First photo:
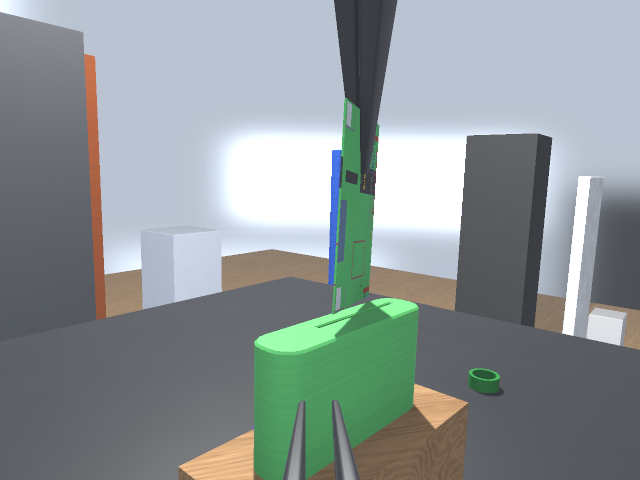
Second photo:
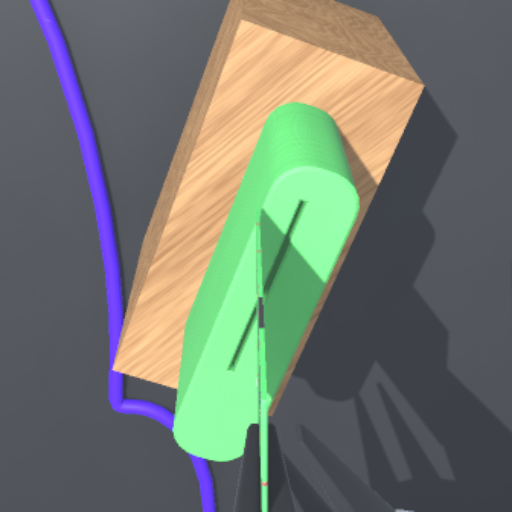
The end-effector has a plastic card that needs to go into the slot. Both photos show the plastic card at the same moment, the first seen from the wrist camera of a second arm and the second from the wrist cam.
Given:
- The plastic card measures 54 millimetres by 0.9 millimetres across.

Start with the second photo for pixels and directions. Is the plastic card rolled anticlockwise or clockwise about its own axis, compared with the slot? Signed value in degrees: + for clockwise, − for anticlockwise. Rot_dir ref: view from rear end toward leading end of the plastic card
-21
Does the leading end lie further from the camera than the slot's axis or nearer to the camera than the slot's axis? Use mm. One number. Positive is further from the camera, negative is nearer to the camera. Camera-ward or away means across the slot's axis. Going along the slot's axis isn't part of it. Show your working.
The second photo: leading end at (258, 303), slot at (266, 290)
The first photo: leading end at (352, 304), slot at (357, 313)
Let g be the gap along the axis, d the offset away from the second photo's camera, and s the offset to the right in the second photo
s ≈ -2.2 mm
In the second photo it looks 3.3 mm out along the axis: 0.52 g + 0.86 d + 0.01 s = 3.3
In the first photo it looks 4.1 mm out along the axis: 0.96 g - 0.28 d - 0.07 s = 4.1
Solving: g = 4.5 mm, d = 1.2 mm
Answer: 1.2
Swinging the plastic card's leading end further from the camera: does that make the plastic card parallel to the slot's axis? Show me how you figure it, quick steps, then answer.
If it were straight, the plastic card would be seen about 32° from end-on
It's seen about 27° from end-on
Its rear end leans 32 - 27 = 5° nearer to the camera, so its leading end points further from the camera
Answer: No
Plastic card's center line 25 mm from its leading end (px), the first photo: (355, 249)
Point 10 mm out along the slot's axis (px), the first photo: (358, 292)
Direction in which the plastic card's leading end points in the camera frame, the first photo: [-0.06, 1.00, 0.06]
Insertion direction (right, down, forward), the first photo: [-0.02, 0.99, 0.15]
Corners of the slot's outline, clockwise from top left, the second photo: (300, 203), (306, 205), (234, 371), (229, 369)
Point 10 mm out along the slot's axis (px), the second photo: (267, 311)
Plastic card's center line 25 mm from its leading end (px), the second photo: (259, 353)
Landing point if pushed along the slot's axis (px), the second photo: (257, 294)
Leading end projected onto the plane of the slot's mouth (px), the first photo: (352, 313)
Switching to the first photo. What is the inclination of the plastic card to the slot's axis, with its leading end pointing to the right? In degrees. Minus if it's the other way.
-1
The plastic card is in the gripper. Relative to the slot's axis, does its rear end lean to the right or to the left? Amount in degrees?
Right, 1 deg
